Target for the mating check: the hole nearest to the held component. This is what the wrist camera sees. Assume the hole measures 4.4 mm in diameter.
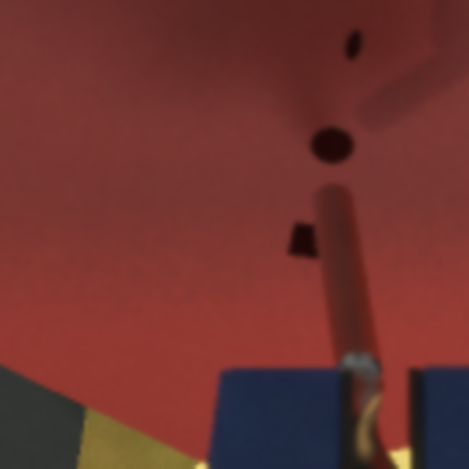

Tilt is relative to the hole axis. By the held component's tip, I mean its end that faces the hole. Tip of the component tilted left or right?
Left
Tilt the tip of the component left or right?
Right
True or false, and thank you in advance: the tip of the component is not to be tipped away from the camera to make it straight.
True
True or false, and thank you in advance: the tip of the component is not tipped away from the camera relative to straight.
False
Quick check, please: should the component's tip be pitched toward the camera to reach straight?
Yes
